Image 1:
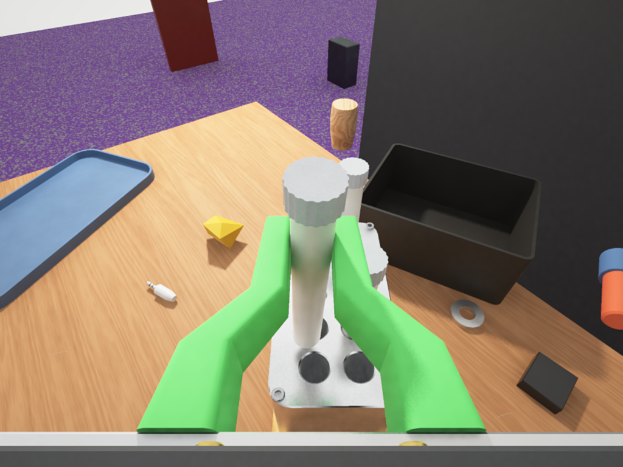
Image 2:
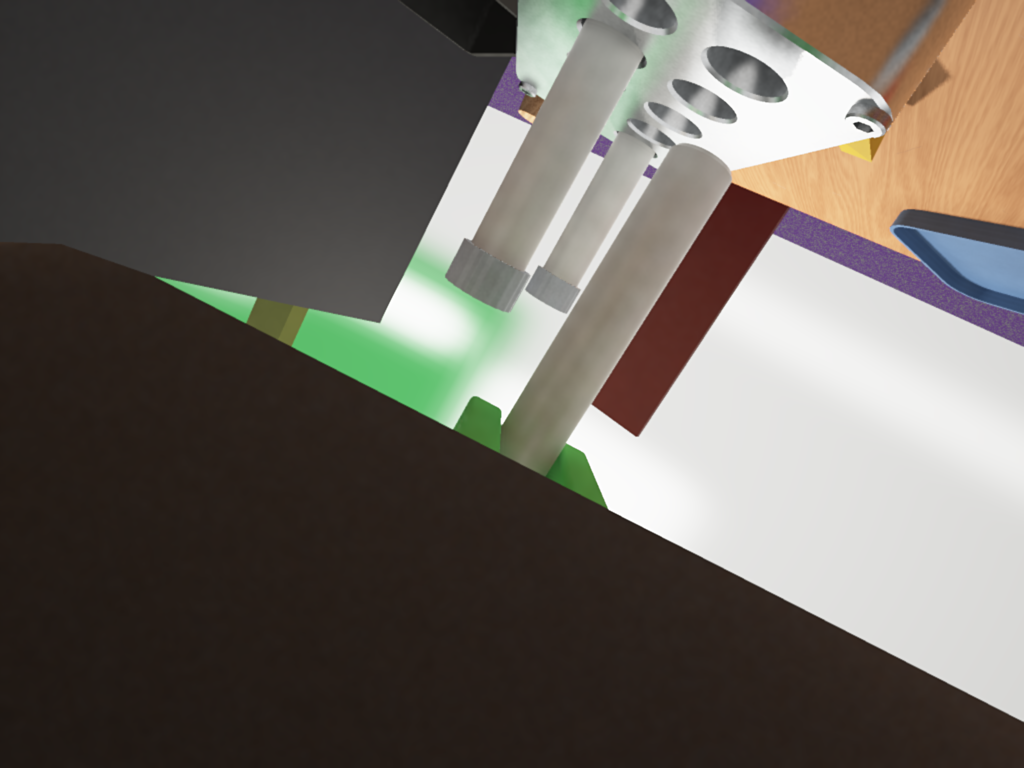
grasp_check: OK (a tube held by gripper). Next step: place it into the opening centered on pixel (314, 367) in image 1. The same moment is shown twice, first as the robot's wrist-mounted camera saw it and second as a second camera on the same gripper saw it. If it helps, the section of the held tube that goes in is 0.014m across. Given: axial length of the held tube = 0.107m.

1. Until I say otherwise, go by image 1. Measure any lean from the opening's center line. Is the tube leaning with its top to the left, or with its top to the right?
Top to the right

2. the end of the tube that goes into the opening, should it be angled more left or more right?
right

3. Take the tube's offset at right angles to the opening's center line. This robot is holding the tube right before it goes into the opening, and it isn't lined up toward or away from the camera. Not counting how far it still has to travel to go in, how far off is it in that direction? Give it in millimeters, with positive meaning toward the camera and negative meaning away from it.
-11.0 mm

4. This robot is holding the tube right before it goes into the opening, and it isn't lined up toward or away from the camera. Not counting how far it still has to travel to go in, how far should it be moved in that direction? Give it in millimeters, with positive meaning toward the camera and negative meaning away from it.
+11.0 mm

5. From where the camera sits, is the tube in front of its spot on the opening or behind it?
behind

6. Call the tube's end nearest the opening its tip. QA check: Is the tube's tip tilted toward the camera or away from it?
The tip is tilted 6° away from the camera.

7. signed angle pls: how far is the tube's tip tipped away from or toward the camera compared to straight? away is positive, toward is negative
+6°

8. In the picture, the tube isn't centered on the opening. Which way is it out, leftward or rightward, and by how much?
Leftward, 4.2 mm

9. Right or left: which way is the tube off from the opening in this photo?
It's off to the left.

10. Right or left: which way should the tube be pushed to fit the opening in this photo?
It should be pushed to the right.
